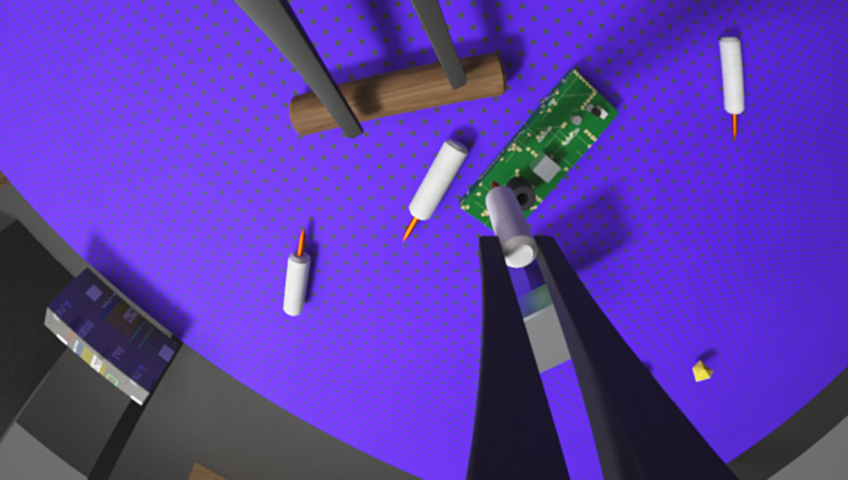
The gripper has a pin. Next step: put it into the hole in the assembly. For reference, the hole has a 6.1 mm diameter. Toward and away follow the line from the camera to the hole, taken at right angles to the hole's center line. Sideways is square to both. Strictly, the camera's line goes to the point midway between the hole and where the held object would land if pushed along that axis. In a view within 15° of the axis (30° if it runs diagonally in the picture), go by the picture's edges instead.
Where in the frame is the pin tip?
(493, 180)
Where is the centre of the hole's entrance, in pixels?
(523, 199)
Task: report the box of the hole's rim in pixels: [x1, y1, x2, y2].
[516, 193, 529, 205]
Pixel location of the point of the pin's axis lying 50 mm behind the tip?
(514, 238)
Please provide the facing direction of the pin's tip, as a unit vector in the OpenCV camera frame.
[0.00, -0.50, 0.86]
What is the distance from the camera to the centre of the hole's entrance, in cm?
19.4 cm
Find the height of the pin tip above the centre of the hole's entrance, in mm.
2 mm
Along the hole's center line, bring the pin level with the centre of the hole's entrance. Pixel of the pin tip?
(493, 179)
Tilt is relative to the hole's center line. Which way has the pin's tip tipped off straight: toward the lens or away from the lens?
Toward the lens, by 2°.
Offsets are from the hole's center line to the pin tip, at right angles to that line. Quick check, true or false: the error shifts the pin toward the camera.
True
